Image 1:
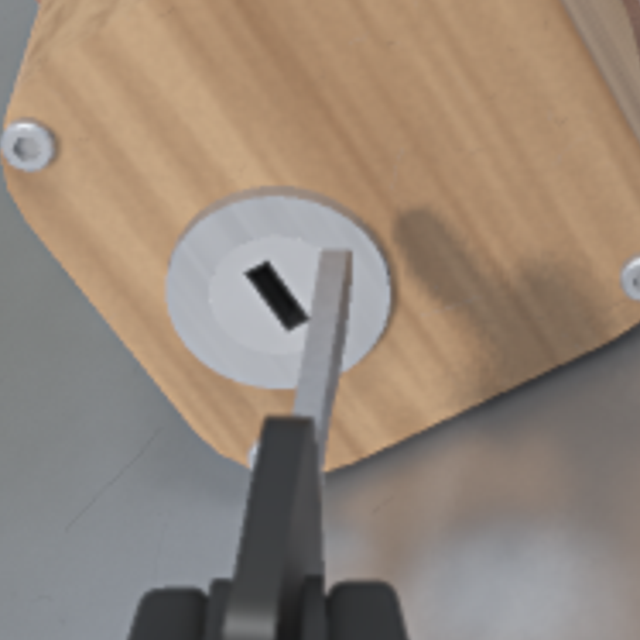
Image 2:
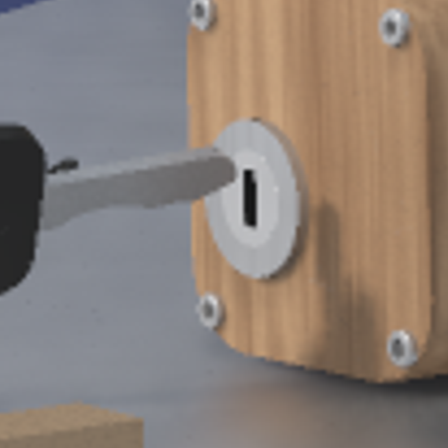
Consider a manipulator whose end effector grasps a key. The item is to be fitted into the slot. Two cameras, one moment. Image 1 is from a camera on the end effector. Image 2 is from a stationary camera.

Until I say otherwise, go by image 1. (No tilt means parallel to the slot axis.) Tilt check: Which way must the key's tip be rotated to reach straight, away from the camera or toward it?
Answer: The tip must be rotated 9° away from the camera.
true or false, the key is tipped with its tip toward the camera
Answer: true
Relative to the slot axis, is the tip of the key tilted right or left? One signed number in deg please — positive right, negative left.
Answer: +5
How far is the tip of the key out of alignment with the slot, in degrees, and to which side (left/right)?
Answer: 5 degrees, right
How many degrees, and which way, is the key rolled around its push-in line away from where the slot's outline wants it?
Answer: 30° clockwise.
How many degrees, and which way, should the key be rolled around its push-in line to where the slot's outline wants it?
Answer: 30° counterclockwise.
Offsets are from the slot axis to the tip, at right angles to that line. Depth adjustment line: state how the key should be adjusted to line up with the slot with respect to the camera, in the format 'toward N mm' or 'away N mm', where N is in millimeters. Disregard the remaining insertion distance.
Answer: away 11.1 mm
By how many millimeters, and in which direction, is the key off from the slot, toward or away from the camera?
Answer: 11.1 mm toward the camera
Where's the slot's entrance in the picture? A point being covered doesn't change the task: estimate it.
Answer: (277, 296)
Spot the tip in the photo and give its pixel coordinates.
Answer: (339, 260)
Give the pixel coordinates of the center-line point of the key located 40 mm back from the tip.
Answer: (283, 601)
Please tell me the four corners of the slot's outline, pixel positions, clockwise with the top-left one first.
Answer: (243, 272), (267, 259), (311, 319), (287, 332)
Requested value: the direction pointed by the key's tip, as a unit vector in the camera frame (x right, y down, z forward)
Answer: [0.13, -0.77, 0.63]
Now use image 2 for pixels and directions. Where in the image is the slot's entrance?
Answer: (250, 198)
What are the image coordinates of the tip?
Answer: (232, 169)
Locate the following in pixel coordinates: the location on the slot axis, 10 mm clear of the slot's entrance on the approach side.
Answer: (192, 205)
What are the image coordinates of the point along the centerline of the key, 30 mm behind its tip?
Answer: (32, 205)
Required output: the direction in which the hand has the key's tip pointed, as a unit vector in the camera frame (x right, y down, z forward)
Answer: [0.93, -0.14, 0.34]
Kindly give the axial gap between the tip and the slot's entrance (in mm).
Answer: 10.8 mm
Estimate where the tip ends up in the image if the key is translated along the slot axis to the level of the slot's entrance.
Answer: (296, 162)
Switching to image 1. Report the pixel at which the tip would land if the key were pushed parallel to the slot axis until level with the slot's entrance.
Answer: (341, 199)
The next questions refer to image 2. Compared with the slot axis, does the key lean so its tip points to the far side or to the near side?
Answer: near side
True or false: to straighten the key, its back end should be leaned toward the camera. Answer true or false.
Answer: true
